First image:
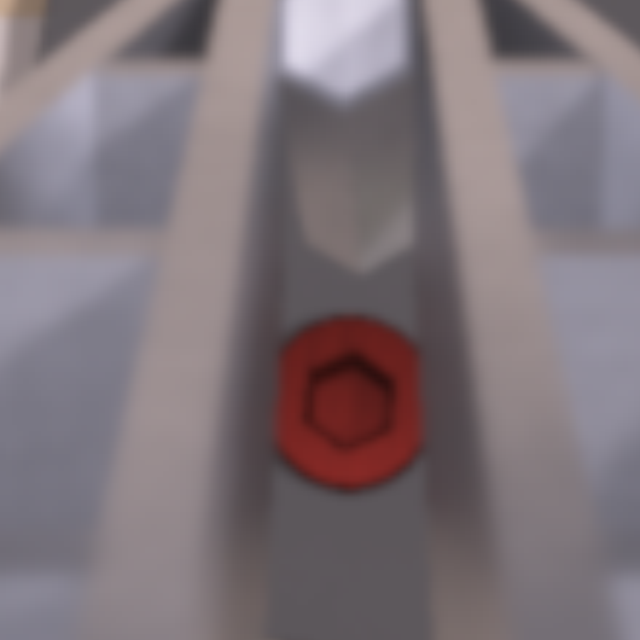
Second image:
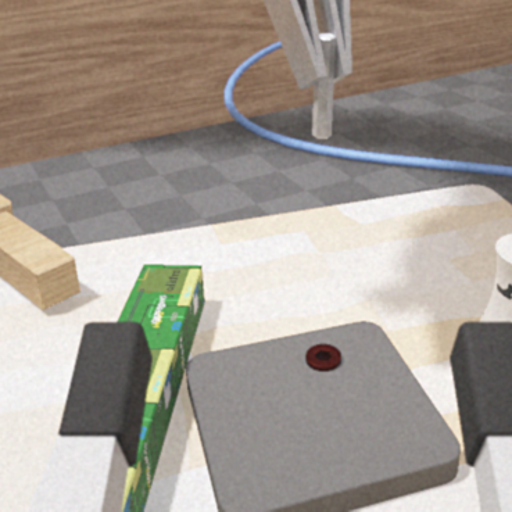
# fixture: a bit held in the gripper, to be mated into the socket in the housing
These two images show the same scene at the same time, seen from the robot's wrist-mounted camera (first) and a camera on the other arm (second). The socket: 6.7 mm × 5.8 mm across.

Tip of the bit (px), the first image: (361, 212)
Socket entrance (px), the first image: (349, 400)
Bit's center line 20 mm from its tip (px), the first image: (351, 110)
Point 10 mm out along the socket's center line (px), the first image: (350, 384)
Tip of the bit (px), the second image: (321, 136)
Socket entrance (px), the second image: (323, 354)
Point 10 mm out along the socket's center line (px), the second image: (323, 332)
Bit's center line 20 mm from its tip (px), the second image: (324, 75)
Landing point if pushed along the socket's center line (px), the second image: (320, 352)
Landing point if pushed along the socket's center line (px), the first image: (356, 419)
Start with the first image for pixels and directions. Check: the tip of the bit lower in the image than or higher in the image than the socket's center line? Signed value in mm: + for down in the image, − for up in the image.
1.4
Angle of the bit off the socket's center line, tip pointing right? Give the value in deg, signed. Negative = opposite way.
1
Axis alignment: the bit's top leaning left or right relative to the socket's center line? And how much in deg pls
1° left
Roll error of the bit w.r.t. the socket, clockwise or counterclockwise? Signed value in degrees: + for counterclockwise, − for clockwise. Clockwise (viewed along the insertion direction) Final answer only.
7
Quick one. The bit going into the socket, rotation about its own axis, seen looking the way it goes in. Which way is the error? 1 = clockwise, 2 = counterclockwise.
2
